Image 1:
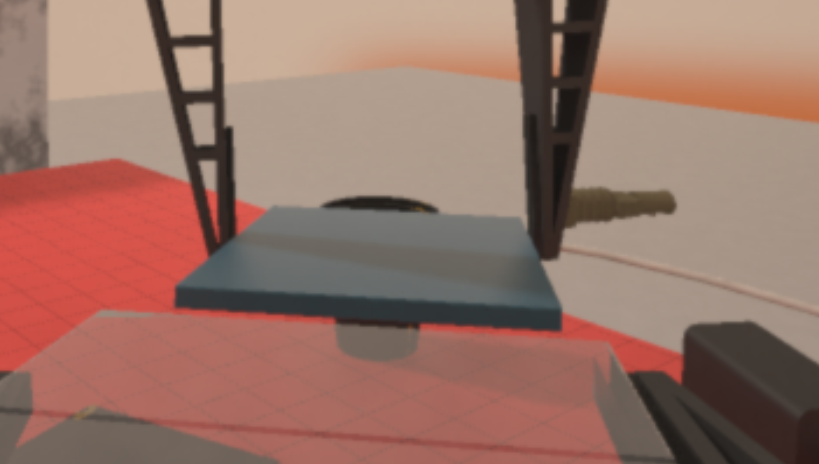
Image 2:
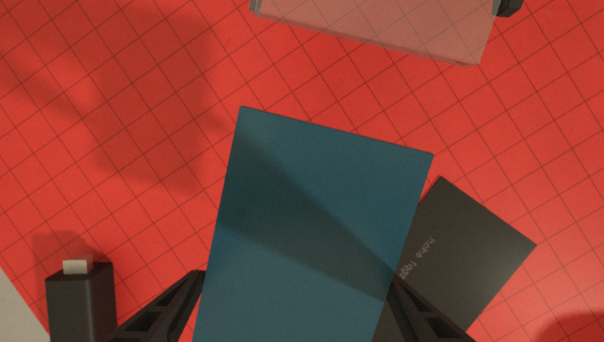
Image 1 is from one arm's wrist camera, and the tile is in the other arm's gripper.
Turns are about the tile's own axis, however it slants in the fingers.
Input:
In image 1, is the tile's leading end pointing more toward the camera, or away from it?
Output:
toward
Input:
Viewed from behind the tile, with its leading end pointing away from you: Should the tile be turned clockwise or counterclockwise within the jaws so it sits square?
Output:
clockwise
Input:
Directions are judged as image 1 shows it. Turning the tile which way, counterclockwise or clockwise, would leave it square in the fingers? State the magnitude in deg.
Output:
4° counterclockwise
